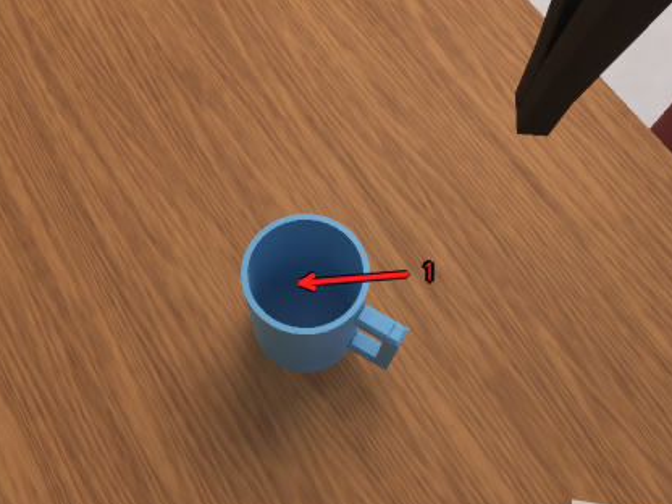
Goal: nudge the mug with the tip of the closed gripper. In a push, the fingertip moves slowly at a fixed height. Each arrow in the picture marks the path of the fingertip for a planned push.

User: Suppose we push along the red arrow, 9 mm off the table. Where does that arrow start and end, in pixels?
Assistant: From [406, 274] to [300, 283]

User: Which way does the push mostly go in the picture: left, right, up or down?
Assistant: left

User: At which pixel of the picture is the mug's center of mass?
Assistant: [314, 307]

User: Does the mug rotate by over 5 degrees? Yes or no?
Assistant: Yes
